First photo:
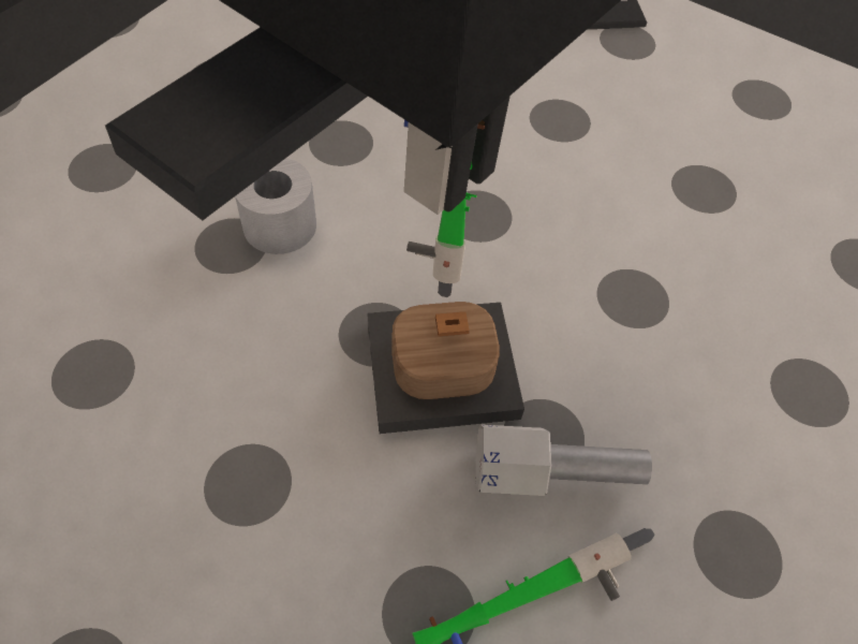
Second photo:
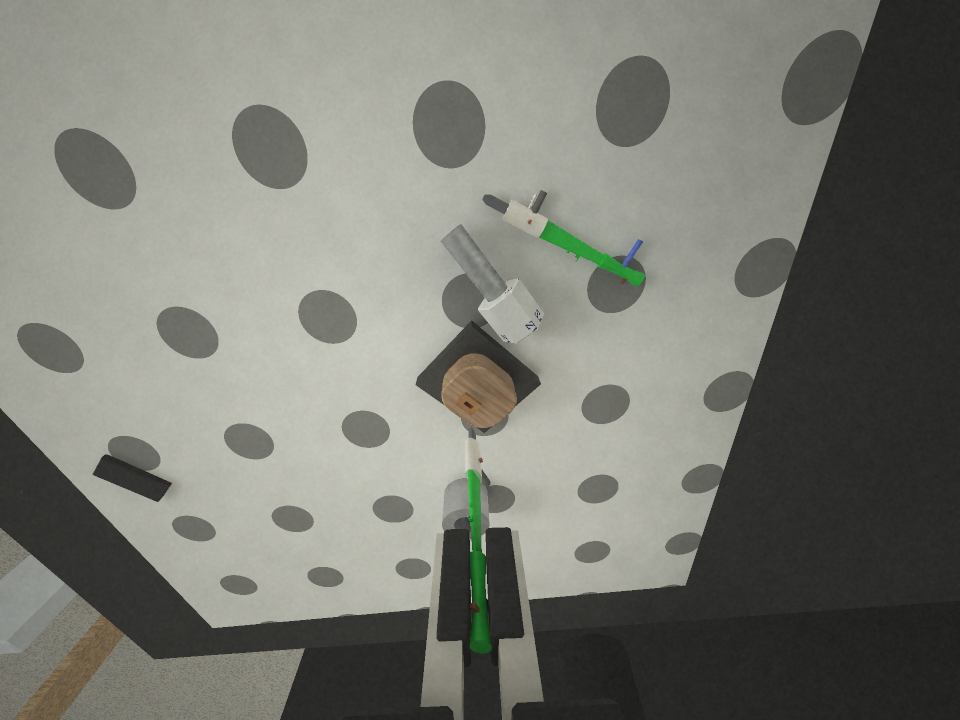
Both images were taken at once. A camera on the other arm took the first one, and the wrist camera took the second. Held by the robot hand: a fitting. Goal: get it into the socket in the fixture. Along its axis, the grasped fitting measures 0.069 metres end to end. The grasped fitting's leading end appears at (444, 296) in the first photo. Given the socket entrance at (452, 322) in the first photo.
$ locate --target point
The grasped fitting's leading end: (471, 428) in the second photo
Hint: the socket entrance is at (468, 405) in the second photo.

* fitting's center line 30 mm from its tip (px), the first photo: (452, 225)
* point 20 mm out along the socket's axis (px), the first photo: (457, 280)
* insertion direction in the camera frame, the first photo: [-0.05, 0.55, 0.84]
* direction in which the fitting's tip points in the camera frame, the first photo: [-0.05, 0.53, 0.85]
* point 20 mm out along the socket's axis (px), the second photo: (468, 437)
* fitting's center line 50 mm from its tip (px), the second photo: (477, 555)
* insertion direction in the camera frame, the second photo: [-0.03, -0.47, 0.88]
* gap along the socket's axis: 11 mm
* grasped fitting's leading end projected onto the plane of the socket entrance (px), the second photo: (471, 410)
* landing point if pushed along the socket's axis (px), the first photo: (441, 319)

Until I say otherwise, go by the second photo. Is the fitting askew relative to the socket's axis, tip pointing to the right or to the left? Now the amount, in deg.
left, 1°

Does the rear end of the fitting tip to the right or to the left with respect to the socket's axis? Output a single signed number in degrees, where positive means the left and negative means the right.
-1

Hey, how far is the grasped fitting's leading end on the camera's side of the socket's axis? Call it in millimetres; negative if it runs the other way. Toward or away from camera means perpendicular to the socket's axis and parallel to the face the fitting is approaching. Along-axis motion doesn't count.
-3

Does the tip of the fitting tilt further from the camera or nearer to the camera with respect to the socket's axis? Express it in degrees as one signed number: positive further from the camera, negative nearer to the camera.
1

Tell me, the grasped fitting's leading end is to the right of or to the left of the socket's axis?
right

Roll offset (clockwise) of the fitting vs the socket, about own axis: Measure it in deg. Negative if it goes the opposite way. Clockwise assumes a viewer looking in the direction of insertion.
21

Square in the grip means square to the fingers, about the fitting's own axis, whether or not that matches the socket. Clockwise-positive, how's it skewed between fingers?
-26°
